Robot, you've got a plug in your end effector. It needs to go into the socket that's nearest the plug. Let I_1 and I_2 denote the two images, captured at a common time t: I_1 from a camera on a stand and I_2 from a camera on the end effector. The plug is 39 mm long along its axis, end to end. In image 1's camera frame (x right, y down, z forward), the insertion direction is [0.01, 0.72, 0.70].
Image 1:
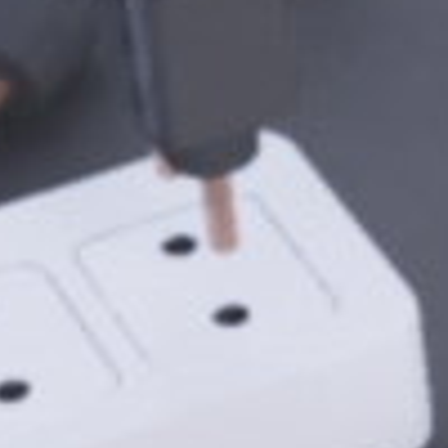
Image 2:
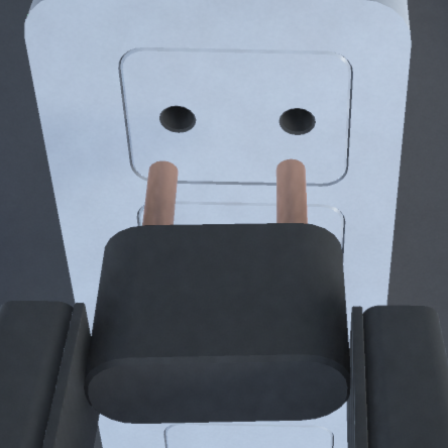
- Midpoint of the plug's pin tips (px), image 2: [227, 168]
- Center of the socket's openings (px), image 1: [205, 280]
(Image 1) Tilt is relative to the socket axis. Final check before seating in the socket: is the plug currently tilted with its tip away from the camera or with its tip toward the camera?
It is tilted with its tip 2° away from the camera.
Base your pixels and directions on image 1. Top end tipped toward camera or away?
toward
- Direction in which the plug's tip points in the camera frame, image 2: [-0.03, -0.63, 0.78]
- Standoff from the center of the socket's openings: 11.7 mm
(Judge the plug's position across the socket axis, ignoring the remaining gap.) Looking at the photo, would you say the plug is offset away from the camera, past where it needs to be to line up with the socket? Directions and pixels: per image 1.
Yes
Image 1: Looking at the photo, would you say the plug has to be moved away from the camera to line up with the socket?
No
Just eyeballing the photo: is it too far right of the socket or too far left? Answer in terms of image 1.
It's too far right.
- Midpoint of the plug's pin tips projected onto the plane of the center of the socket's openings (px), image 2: [232, 116]
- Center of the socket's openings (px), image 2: [237, 120]
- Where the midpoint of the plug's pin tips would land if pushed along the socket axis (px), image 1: [208, 275]
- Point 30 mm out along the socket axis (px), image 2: [223, 267]
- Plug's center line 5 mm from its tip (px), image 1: [193, 182]
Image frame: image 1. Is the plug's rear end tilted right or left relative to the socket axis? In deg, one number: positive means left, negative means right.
-1
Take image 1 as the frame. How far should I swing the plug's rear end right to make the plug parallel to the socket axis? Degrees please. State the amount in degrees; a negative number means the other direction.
-1
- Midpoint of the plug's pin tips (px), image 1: [197, 209]
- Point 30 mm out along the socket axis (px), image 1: [176, 107]
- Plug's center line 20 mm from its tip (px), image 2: [223, 272]
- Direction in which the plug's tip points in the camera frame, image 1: [-0.01, 0.69, 0.72]
